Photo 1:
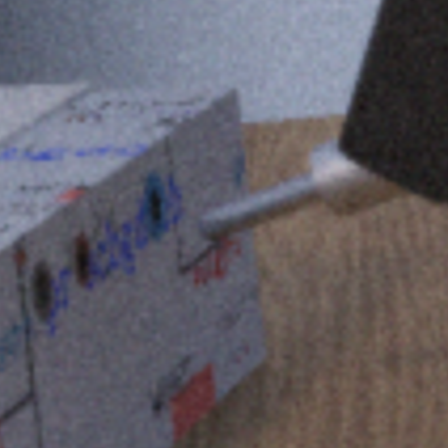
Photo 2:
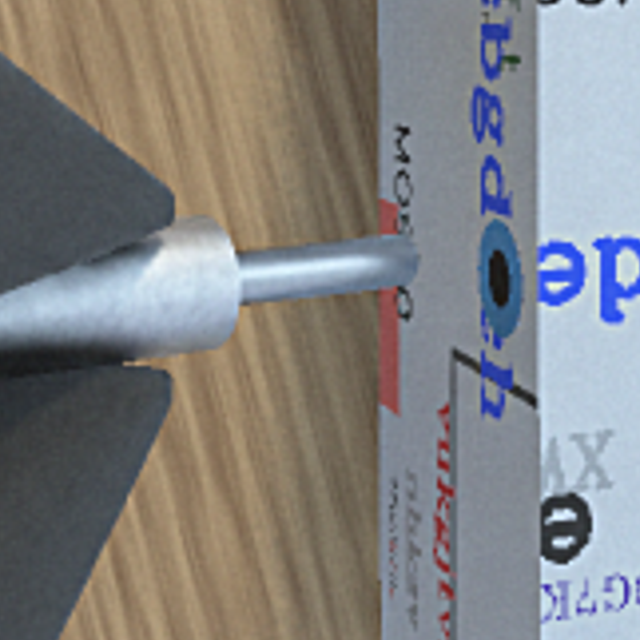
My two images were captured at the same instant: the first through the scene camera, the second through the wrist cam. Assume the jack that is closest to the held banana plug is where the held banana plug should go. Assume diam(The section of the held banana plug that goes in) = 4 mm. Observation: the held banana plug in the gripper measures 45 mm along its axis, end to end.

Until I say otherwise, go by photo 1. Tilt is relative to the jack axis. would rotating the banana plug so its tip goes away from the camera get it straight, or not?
no

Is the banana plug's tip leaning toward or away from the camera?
It's leaning away from the camera.

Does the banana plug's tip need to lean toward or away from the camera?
It needs to lean toward the camera.

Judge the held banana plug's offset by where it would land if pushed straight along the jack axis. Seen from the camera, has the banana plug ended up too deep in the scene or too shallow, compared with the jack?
Too shallow

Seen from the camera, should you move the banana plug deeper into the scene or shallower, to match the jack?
Deeper

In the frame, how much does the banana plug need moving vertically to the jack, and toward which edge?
3.0 mm, toward the top edge

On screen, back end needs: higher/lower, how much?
Lower, 17°

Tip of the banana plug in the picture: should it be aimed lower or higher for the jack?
higher

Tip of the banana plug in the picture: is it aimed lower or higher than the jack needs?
lower
